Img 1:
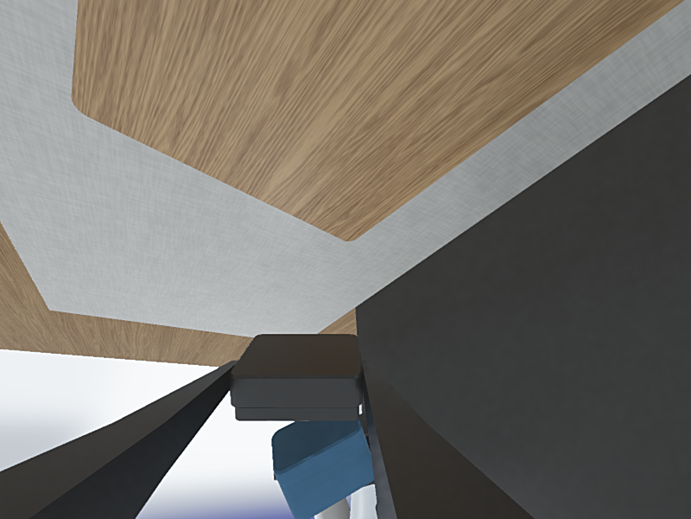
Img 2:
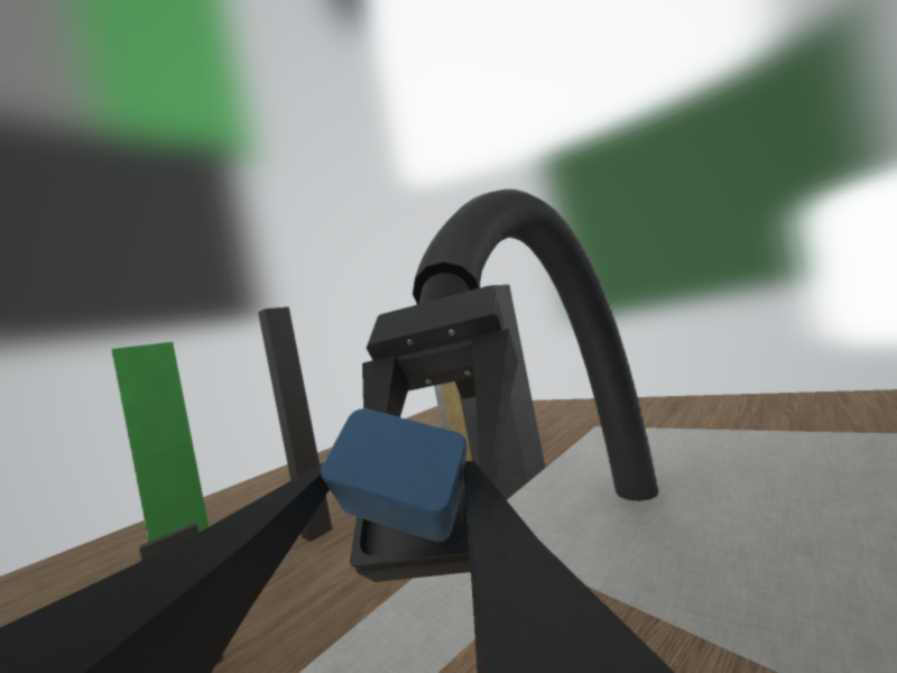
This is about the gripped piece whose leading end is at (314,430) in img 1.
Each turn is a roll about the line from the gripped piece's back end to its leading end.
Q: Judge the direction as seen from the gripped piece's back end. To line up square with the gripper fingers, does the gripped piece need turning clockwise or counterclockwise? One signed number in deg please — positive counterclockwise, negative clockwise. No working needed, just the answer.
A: 16
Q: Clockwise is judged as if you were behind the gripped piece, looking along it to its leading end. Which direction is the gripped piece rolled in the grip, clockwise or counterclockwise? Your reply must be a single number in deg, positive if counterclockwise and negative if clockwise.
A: -16
